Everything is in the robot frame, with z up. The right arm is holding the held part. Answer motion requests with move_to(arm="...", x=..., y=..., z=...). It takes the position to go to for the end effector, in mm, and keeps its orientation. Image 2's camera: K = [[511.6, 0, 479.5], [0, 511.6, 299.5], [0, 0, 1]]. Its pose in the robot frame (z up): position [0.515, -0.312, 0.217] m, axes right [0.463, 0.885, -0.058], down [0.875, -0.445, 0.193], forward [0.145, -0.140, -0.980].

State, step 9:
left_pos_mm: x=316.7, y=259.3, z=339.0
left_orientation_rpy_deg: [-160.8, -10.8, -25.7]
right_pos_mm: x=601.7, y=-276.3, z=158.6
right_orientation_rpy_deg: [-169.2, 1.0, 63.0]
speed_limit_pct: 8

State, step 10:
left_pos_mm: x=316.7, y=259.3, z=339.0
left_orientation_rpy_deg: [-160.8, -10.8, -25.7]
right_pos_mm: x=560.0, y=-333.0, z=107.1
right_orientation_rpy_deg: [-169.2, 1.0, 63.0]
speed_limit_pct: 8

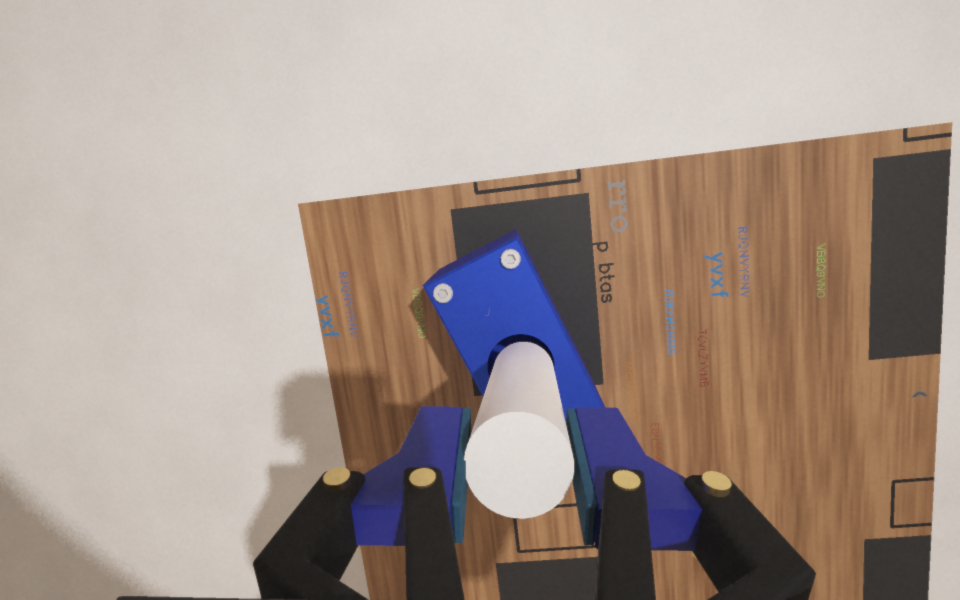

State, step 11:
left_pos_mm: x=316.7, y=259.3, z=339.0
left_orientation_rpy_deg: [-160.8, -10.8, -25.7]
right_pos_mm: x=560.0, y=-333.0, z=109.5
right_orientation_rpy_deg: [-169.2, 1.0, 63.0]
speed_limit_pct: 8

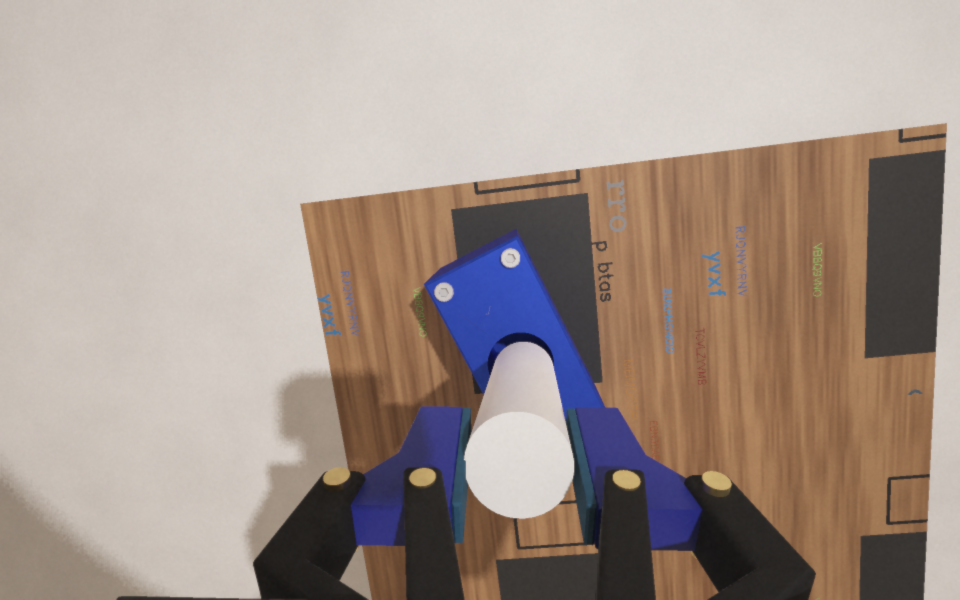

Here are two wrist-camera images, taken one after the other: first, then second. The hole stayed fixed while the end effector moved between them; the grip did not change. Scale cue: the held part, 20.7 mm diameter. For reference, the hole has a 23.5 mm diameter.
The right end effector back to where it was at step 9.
move_to(arm="right", x=601.7, y=-276.3, z=158.6)
